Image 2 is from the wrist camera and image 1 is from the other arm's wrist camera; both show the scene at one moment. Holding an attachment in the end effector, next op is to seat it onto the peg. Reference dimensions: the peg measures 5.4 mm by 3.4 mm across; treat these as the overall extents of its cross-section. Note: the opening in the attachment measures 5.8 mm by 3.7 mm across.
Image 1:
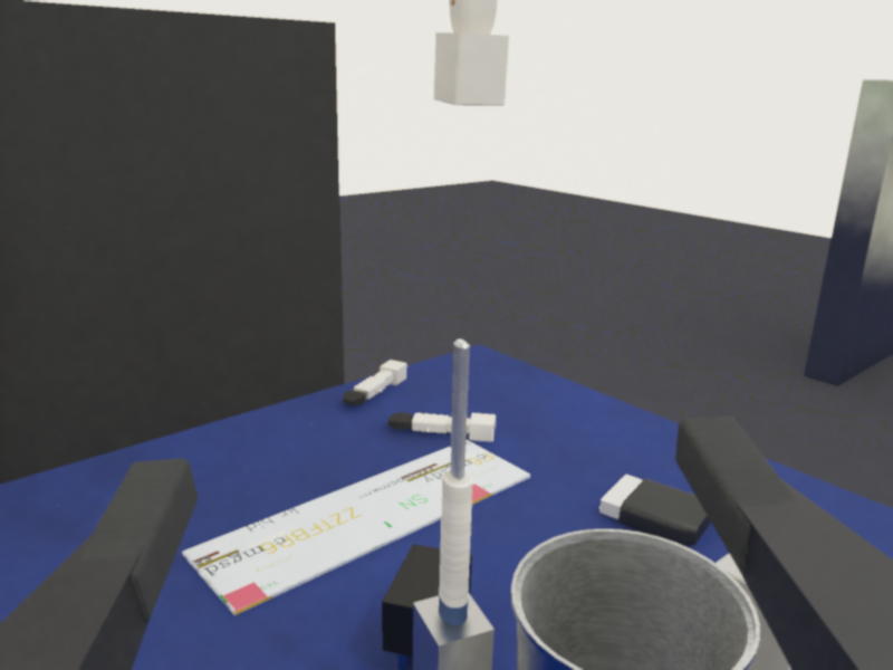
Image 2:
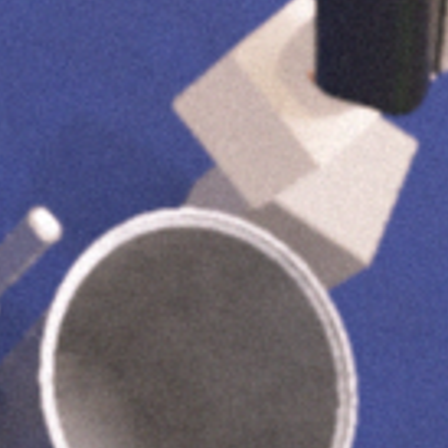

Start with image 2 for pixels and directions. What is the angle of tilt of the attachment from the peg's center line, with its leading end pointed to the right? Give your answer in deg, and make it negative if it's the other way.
-2

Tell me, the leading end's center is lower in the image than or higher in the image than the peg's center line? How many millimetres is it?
Lower, 9 mm

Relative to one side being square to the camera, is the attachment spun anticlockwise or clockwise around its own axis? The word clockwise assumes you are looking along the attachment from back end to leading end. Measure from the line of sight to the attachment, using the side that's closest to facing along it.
Anticlockwise

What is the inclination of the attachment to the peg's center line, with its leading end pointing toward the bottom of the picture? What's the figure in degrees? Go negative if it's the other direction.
-2

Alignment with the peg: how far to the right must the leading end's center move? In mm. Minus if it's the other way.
-4

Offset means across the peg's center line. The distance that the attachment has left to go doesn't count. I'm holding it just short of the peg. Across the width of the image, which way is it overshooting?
To the right.

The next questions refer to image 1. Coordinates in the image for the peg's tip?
(461, 341)

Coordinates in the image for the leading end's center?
(468, 103)

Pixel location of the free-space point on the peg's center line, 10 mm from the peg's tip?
(462, 305)

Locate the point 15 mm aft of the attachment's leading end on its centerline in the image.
(471, 31)

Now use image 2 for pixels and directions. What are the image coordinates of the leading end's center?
(248, 126)

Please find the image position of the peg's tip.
(46, 222)

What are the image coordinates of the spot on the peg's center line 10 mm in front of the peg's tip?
(69, 198)

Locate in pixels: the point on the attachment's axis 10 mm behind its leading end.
(292, 93)

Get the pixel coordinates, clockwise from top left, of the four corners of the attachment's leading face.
(169, 104), (243, 44), (324, 146), (254, 212)

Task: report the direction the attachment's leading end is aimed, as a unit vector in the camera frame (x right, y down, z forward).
[-0.47, 0.45, 0.76]

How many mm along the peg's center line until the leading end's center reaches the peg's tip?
61 mm

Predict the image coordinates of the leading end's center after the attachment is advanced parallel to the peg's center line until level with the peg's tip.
(65, 287)

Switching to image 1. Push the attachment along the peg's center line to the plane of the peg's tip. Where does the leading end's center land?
(460, 354)

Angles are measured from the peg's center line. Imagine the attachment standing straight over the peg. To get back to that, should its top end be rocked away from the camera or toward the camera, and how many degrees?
Away from the camera, 2 degrees.
